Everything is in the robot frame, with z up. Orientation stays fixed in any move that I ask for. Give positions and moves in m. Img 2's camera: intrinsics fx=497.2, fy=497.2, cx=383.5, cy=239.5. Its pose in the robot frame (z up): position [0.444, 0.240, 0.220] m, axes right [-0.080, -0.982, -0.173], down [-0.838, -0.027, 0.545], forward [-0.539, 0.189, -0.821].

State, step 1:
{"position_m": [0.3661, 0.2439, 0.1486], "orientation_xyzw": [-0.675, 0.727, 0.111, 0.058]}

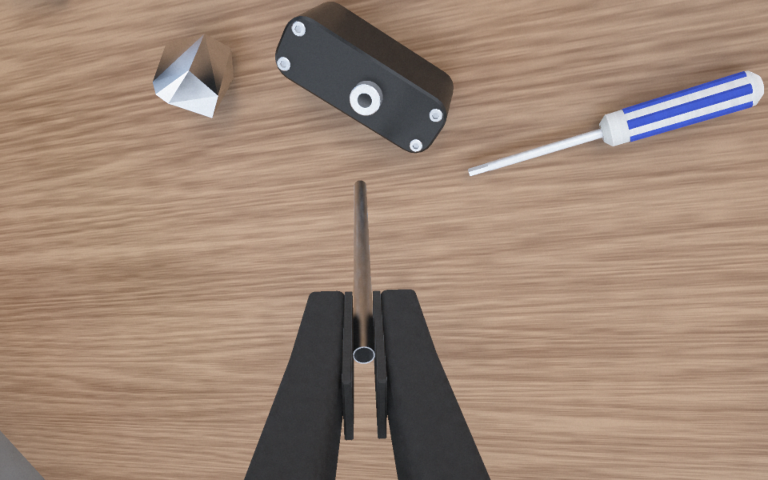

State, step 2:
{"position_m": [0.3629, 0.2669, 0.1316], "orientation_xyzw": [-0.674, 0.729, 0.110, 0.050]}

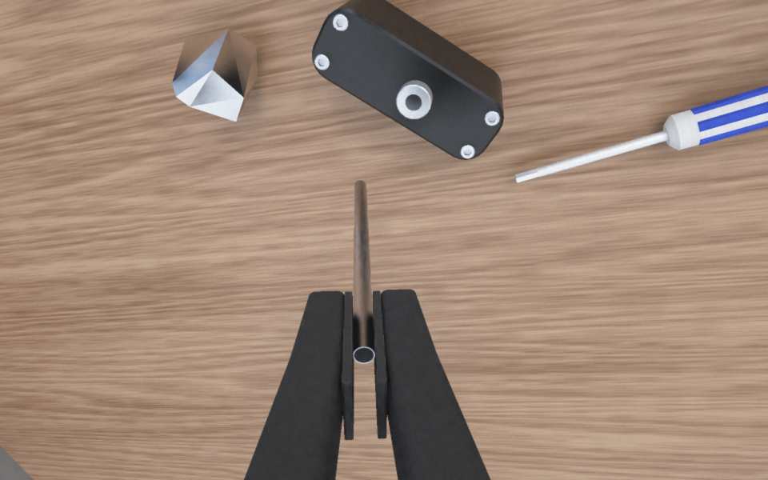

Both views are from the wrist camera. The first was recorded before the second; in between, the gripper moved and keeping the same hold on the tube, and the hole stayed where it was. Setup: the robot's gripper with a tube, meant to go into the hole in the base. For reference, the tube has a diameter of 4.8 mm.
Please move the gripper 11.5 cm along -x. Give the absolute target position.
[0.2479, 0.2669, 0.1316]

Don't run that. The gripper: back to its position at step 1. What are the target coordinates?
[0.3661, 0.2439, 0.1486]

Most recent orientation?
[-0.674, 0.729, 0.110, 0.050]
